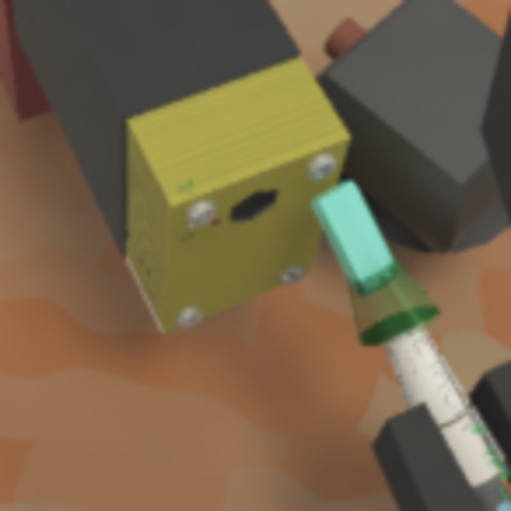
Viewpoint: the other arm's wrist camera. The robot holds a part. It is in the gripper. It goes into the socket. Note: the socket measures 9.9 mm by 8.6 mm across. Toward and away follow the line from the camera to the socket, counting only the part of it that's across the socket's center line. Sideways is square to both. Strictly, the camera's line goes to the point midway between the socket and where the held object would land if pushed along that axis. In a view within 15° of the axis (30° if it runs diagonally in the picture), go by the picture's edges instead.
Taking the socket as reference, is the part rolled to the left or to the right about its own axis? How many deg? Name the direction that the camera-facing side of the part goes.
Unclear from this view: somewhere between 26 degrees left and 9 degrees right. I'd look again from closer, or from another side.
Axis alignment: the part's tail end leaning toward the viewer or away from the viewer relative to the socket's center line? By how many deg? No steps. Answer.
30 degrees away
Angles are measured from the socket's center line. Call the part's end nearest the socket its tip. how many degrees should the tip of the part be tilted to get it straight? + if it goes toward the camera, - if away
-30°
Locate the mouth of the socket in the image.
(253, 206)
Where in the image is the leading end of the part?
(331, 191)
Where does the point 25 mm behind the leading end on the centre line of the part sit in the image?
(391, 311)
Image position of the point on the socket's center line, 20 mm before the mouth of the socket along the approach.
(303, 298)
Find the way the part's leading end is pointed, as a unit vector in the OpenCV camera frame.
[-0.46, -0.89, 0.04]
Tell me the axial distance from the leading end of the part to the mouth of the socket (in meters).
0.0037
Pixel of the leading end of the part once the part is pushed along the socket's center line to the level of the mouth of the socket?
(321, 175)
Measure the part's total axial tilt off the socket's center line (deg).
30
